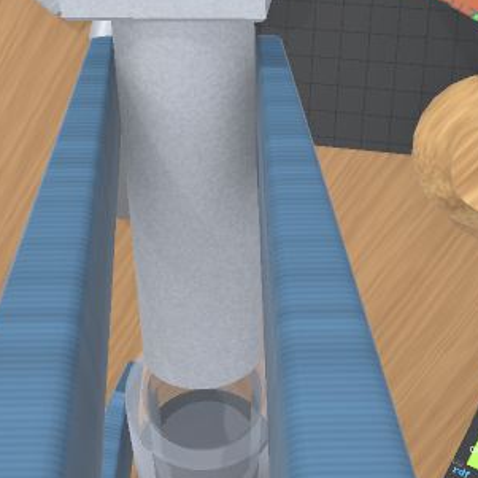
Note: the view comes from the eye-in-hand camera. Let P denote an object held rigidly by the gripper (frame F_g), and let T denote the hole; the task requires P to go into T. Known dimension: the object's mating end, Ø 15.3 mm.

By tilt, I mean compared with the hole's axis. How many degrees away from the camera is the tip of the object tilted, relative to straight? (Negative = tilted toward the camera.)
-20°
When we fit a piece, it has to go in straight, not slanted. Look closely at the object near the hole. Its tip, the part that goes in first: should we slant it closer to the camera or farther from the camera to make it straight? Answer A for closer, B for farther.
B
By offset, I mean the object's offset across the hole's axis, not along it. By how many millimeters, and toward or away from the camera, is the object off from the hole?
0.9 mm away from the camera.
